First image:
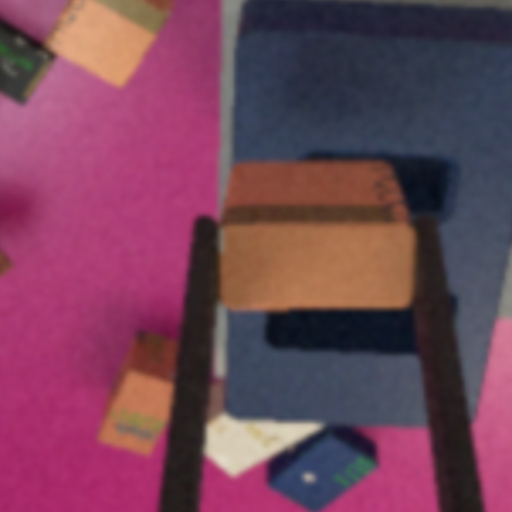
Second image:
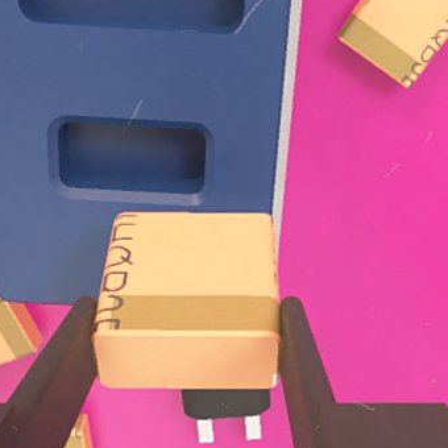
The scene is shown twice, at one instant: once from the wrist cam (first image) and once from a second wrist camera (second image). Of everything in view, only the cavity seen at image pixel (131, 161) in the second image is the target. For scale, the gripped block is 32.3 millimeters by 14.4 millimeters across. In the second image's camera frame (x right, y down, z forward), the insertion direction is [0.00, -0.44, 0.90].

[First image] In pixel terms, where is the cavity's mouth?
x=375, y=188

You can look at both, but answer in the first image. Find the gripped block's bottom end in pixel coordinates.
x=311, y=196

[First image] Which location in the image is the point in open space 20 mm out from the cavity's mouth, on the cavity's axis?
x=383, y=244

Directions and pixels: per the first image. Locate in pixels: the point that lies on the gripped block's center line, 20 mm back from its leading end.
x=313, y=233

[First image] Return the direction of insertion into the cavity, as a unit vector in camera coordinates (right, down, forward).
[0.00, -0.46, 0.89]

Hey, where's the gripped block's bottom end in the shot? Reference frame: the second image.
x=195, y=240

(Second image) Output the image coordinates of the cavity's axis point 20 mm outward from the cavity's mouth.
x=119, y=188

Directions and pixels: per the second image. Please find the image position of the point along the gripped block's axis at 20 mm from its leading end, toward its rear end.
x=191, y=304

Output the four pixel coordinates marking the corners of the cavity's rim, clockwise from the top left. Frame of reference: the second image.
x=55, y=123, x=206, y=132, x=203, y=198, x=58, y=189

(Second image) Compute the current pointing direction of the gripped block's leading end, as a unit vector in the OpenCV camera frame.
[0.01, -0.67, 0.74]

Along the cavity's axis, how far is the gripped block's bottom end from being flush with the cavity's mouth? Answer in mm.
19.1 mm

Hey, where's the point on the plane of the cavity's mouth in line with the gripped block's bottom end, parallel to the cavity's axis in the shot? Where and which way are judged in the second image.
x=198, y=209

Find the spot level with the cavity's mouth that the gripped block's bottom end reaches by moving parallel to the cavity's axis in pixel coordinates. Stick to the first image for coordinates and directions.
x=310, y=145

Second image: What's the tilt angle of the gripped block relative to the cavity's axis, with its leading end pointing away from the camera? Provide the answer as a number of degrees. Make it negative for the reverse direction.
-16

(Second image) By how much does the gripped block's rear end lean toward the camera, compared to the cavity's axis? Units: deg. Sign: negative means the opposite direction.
-16

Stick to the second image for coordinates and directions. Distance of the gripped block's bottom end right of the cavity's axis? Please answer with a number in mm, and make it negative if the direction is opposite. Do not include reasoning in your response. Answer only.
17.2

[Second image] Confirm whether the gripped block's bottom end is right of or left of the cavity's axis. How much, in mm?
17.2 mm right

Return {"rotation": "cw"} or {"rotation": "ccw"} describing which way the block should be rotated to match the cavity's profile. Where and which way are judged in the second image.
{"rotation": "cw"}

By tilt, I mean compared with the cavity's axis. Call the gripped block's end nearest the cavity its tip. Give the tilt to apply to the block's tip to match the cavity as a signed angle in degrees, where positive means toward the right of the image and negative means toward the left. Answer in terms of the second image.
+4°

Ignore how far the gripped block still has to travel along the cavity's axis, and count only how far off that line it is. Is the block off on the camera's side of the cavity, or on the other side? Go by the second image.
the other side

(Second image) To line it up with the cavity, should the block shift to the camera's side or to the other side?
the camera's side

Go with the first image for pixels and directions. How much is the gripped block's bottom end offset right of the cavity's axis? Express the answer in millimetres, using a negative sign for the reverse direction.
-13.7

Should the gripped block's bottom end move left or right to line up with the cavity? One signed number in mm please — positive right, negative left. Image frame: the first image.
13.7

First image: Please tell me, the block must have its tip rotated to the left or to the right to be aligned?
To the right.
